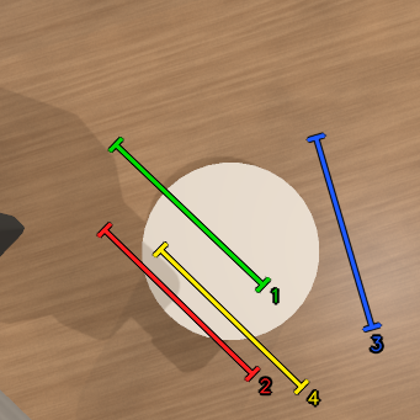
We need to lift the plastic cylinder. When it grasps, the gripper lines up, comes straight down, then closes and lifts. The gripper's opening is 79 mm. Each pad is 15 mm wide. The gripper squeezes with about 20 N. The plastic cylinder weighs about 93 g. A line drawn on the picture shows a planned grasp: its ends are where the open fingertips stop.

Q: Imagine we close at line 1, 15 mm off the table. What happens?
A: A finger hits the plastic cylinder on the way in.
